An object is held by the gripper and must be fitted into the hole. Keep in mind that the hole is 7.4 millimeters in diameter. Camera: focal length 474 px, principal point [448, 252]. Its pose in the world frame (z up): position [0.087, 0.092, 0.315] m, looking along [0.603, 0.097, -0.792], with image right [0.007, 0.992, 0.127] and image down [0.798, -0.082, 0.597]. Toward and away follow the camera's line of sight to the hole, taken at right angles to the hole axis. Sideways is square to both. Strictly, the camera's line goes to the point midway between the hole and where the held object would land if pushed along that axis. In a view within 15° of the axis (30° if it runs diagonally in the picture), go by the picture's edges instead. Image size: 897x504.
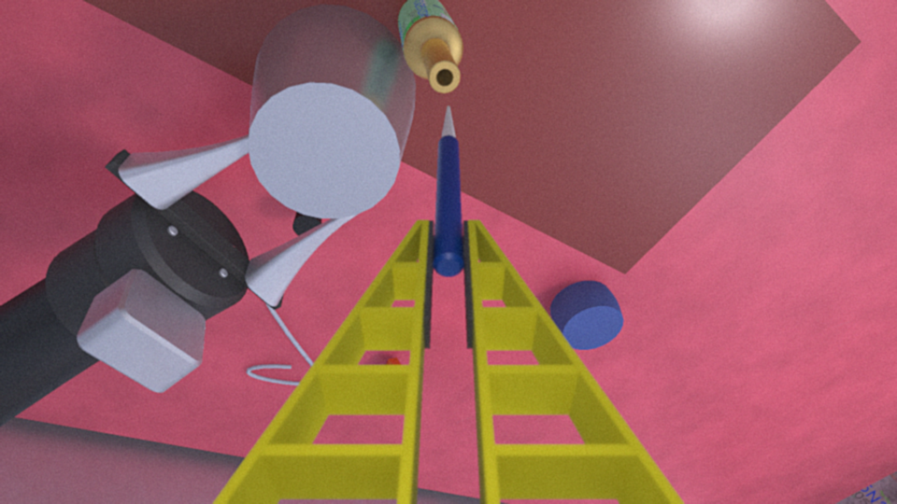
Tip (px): [448, 107]
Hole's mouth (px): [444, 77]
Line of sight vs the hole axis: 18°
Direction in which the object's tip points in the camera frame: [0.00, -0.59, 0.80]
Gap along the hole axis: 0.58 cm
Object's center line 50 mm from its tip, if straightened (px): [466, 158]
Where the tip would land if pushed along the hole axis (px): [446, 102]
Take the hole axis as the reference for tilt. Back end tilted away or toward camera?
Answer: toward
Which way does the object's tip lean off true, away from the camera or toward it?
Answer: Away
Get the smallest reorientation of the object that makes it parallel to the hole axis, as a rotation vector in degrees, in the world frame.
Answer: [-7, 1, 0]
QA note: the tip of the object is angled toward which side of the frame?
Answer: Right
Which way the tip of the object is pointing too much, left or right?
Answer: It points too much to the right.
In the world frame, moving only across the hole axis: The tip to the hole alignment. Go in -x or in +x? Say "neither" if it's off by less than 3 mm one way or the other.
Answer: -x
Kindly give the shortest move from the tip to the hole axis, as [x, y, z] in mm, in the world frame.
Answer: [-10.6, -0.8, 0.0]
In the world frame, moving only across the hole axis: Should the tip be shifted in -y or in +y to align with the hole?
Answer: -y
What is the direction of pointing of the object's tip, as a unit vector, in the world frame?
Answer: [0.01, 0.13, -0.99]
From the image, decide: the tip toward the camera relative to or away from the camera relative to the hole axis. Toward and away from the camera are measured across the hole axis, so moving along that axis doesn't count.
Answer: Away
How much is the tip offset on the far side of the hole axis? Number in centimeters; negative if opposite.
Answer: 1.03
